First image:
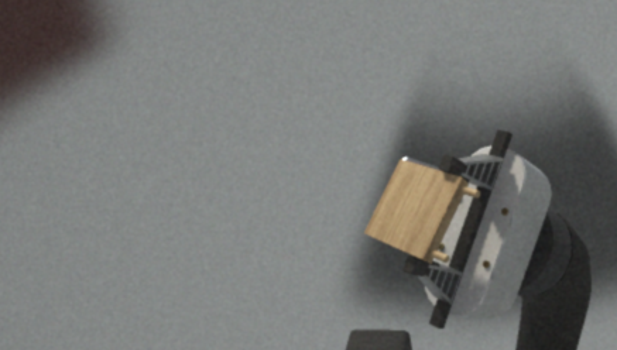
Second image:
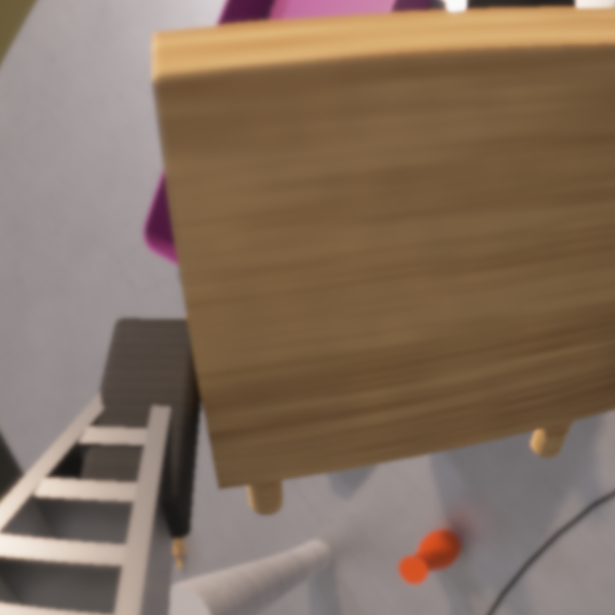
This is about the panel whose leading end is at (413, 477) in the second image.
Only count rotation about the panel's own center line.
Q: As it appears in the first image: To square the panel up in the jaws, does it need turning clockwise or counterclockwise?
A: counterclockwise
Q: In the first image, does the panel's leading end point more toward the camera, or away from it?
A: toward
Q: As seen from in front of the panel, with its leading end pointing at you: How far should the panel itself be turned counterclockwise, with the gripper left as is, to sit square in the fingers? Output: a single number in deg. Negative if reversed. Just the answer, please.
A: 9
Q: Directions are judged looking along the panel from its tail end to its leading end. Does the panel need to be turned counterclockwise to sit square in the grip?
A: no
